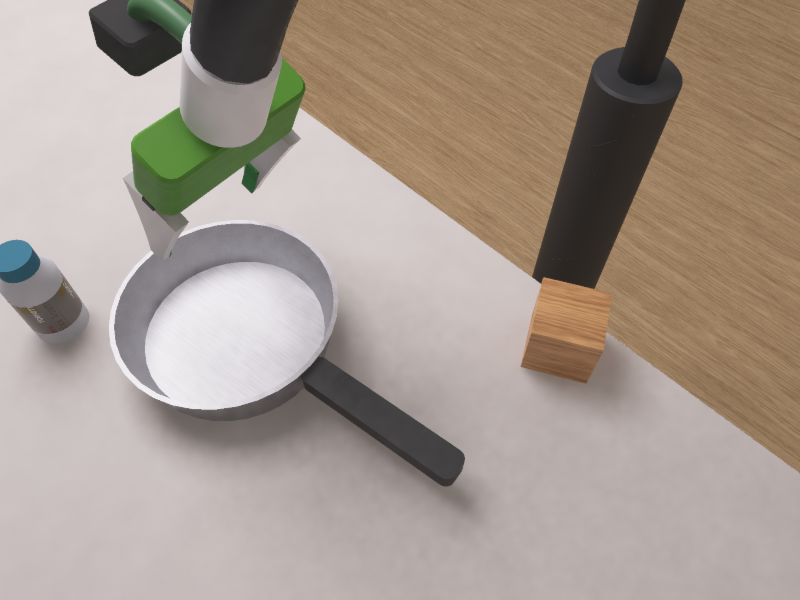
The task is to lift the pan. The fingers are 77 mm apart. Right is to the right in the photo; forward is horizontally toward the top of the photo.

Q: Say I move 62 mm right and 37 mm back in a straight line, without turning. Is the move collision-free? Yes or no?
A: Yes
